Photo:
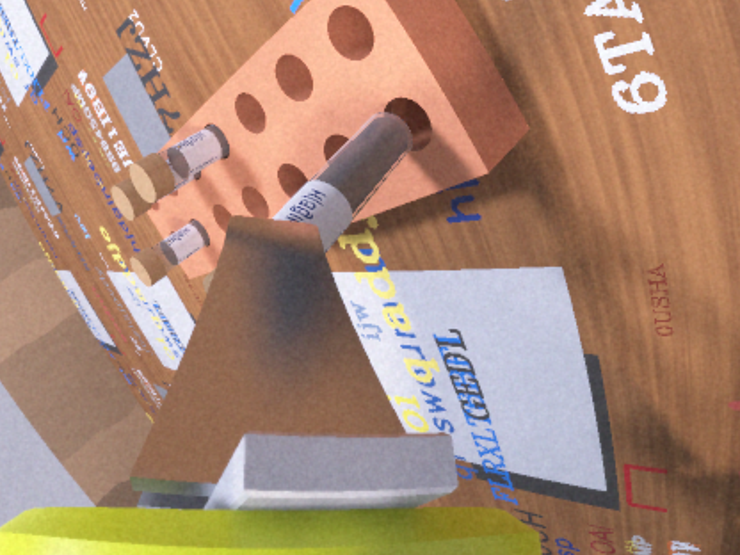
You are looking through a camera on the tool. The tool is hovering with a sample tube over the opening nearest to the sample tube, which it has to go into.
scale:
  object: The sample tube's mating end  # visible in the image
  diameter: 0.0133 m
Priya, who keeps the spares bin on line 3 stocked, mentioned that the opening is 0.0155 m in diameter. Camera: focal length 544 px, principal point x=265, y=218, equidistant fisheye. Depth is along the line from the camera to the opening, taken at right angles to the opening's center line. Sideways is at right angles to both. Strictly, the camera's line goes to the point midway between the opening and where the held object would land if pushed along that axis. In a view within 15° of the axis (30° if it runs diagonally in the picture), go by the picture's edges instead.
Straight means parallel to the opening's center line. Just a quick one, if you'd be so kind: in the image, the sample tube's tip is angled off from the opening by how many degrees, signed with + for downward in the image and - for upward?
-9.0°
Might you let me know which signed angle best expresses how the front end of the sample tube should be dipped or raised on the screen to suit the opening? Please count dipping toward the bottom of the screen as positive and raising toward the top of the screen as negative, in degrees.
+9.0°
